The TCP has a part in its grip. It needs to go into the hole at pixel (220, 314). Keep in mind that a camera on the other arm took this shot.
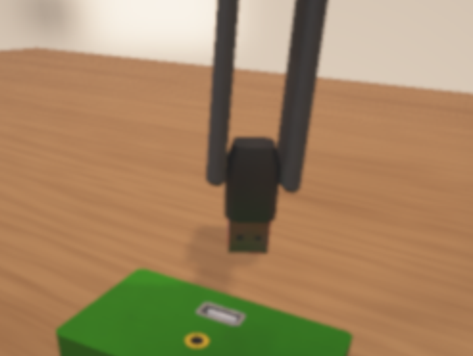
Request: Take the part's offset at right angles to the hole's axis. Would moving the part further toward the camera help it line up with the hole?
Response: Yes
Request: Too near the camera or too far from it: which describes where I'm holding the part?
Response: Too far from it.
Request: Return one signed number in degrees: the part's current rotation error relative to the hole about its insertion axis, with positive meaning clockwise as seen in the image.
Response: -27
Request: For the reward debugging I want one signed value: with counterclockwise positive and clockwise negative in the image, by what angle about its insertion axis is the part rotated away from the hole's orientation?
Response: 27°
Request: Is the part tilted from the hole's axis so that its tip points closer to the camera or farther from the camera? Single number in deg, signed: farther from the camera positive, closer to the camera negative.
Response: 8
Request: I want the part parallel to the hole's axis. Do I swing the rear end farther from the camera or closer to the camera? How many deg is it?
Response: farther, 8°
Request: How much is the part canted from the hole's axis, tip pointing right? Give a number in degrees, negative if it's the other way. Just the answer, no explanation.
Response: 1
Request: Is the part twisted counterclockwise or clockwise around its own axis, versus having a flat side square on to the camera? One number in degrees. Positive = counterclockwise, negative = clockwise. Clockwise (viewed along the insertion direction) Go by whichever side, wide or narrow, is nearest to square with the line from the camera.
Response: 5
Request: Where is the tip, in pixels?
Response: (247, 249)
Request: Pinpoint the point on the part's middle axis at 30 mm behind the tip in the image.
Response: (253, 154)
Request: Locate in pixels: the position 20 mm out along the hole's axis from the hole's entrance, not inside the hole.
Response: (224, 257)
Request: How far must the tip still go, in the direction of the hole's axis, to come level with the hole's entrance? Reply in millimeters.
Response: 19.4 mm
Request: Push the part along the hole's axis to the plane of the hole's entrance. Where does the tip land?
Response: (242, 303)
